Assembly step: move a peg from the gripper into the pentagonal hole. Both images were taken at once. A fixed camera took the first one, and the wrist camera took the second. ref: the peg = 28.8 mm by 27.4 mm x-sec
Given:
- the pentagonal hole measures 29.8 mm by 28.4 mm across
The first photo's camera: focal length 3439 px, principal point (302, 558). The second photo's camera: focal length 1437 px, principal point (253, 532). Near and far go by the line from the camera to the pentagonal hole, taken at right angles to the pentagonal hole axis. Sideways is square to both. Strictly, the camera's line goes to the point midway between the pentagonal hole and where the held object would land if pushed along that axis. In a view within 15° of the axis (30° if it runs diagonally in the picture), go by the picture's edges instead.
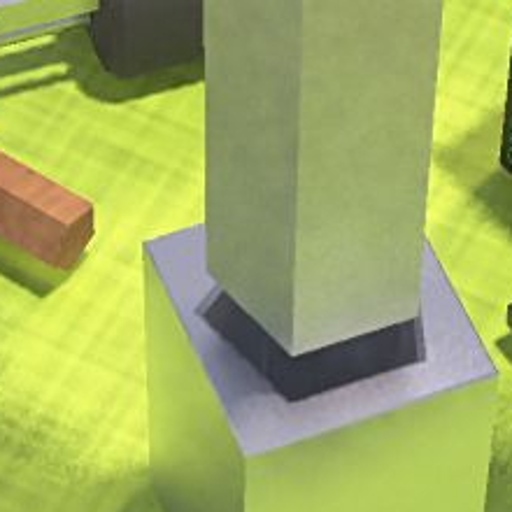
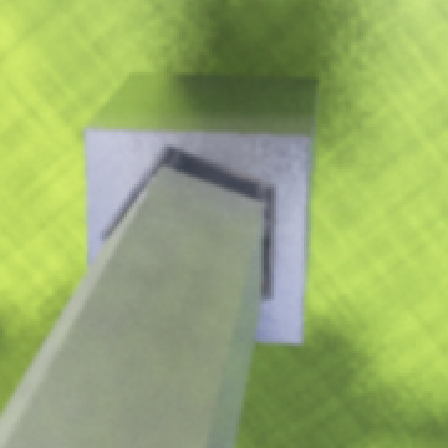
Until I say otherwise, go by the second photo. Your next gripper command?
It's lined up and straight, so slide it straight in.
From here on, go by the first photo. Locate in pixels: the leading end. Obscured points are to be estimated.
(319, 271)
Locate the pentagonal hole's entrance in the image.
(318, 305)
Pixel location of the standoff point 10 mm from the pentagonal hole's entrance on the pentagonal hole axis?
(320, 260)
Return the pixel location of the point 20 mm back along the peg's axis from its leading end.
(323, 177)
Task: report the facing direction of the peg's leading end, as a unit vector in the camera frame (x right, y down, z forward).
[-0.02, 0.53, 0.85]
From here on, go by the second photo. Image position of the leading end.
(190, 251)
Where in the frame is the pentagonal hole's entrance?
(195, 240)
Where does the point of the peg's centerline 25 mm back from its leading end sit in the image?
(173, 295)
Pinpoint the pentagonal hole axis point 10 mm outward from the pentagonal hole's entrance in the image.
(190, 256)
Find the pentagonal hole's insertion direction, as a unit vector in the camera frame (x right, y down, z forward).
[0.06, -0.45, 0.89]
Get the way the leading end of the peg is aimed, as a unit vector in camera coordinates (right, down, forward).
[0.06, -0.44, 0.89]
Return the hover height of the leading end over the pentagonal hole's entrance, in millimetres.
7.2
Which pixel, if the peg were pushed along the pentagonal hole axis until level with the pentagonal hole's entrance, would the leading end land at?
(194, 239)
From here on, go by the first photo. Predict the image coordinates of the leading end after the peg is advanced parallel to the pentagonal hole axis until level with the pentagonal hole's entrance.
(318, 304)
